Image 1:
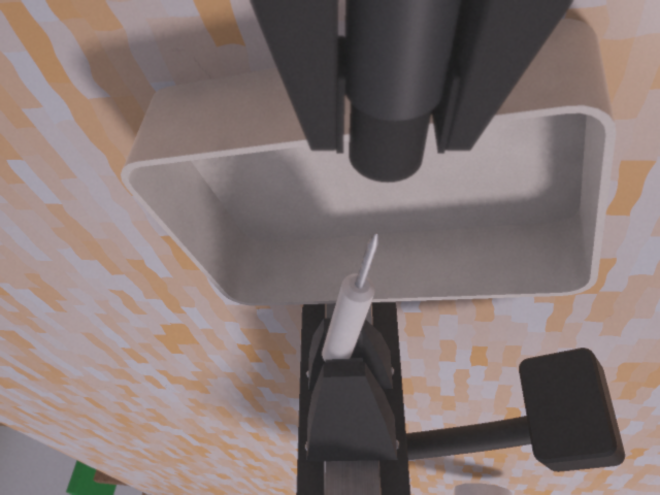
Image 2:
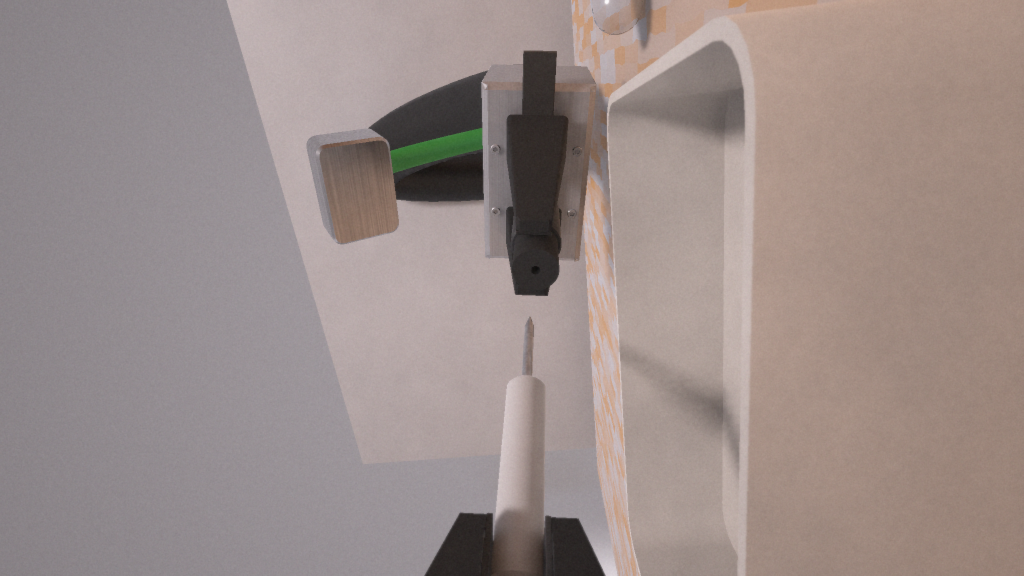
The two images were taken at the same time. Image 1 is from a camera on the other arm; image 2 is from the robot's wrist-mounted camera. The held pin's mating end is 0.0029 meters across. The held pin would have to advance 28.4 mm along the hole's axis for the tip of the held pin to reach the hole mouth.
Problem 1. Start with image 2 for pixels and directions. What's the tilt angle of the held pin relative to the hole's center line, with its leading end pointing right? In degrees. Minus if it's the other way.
1
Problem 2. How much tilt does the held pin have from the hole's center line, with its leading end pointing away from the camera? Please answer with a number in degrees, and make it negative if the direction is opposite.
-8
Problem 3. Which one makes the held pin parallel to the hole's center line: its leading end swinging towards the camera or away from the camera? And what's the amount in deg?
Away, 8°
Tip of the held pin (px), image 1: (376, 233)
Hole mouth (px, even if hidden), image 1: (385, 154)
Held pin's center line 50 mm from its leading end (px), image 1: (346, 322)
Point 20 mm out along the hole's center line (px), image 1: (379, 209)
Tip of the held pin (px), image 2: (529, 316)
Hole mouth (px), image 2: (535, 270)
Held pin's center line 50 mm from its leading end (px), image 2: (522, 463)
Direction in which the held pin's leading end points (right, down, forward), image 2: [0.06, -0.65, 0.76]
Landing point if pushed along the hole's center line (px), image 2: (531, 270)
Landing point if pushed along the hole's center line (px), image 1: (384, 159)
